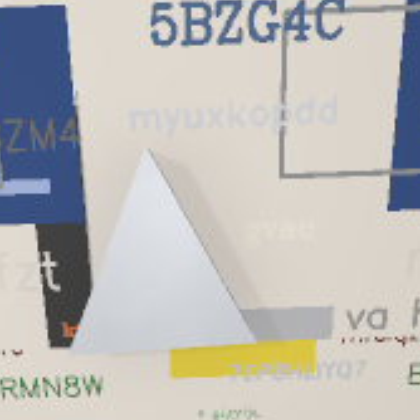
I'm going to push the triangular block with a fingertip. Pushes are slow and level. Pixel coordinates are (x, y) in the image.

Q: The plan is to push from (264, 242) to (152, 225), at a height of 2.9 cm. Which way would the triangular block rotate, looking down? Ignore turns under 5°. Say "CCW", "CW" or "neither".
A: CCW
